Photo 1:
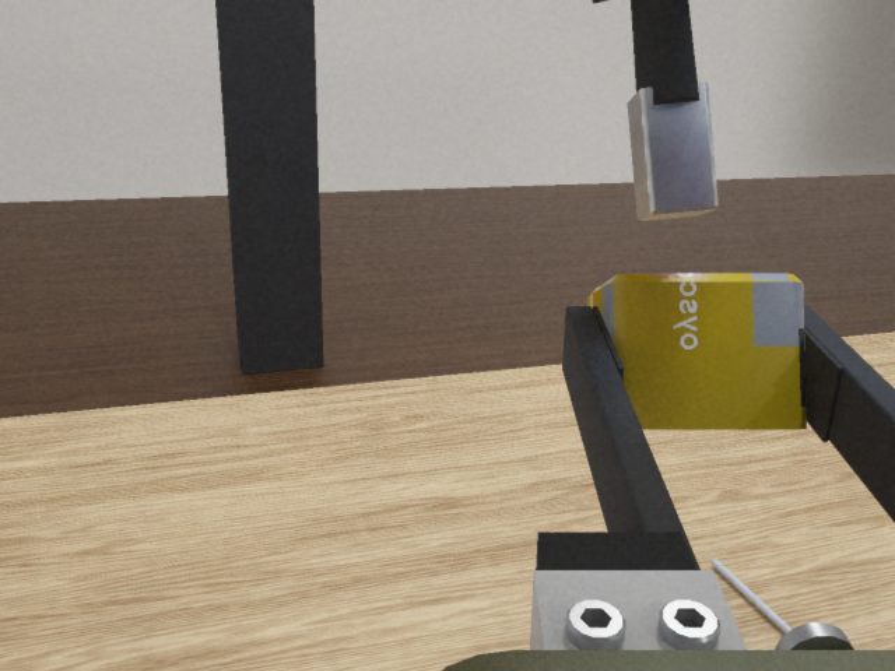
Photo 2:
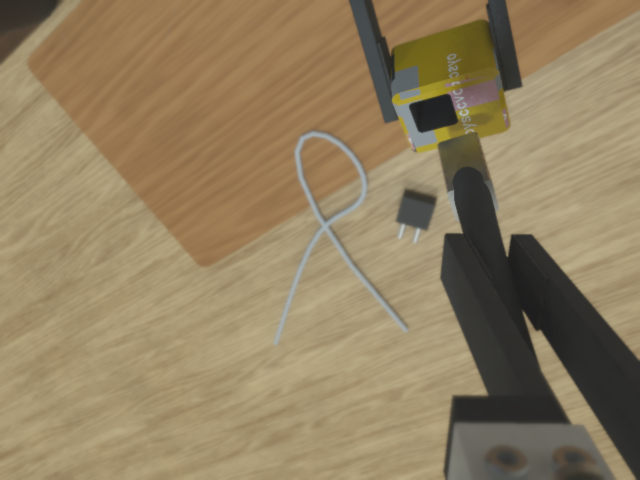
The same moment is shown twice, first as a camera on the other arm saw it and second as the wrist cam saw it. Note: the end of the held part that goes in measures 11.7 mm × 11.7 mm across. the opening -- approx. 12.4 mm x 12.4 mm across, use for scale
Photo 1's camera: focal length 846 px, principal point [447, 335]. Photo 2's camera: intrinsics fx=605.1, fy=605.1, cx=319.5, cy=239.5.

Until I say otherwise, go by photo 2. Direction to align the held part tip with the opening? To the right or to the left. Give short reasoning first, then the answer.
Tip at [460, 151], opening at [433, 113]
Gap along the axis ≈ 12.2 mm
Pushed straight in, it lands at [457, 122]
Its miss has a component of 22.6 px to the right
Scale that way ≈ 3.44 px/mm
Offset = 22.6 / 3.44 = 6.6 mm
So: Left
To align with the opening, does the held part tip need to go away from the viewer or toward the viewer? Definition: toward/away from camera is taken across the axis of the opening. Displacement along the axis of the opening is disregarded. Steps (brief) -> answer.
Photo 2: tip at [460, 151], opening at [433, 113]
Photo 1: tip at [676, 215], opening at [721, 280]
Let g be the gap along the axis, d the offset away from photo 2's camera, and s the offset to the right in photo 2
s ≈ 6.6 mm
In photo 2 it looks 11.6 mm out along the axis: 0.66 g + 0.75 d - 0.02 s = 11.6
In photo 1 it looks 11.7 mm out along the axis: 0.99 g - 0.12 d + 0.02 s = 11.7
Solving: g = 12.3 mm, d = 4.8 mm
So: Toward
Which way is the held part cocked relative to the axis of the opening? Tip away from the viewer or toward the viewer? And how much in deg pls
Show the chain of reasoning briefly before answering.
Tip at [460, 151]
30 mm back along its center line: [479, 224]
If it were straight, that would be at [470, 234]
The difference has a component of 7.8 px toward the viewer
At about 2.37 px/mm, that's 7.8 / 2.37 = 3.3 mm
Its back end leans asin(3.3 / 30) = 6° that way, so its tip points away from the viewer
So: Away, 6 degrees
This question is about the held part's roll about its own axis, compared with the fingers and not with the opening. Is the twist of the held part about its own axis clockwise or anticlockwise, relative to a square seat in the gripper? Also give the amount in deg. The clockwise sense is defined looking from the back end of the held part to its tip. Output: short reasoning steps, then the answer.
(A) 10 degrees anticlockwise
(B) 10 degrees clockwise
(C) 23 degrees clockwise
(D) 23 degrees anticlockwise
Across its tip, its midline runs from [441, 157] to [480, 145]
Square in the fingers, that would run from [441, 151] to [480, 151]
So it's rolled about 23° anticlockwise
So: D
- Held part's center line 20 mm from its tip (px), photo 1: [666, 101]
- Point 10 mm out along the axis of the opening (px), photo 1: [720, 221]
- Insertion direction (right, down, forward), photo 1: [0.00, 1.00, -0.06]
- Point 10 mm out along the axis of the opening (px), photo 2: [435, 137]
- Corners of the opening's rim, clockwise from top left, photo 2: [407, 104], [449, 92], [459, 123], [418, 133]
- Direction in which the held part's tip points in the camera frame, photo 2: [0.01, -0.72, 0.70]
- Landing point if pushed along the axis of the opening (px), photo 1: [677, 284]
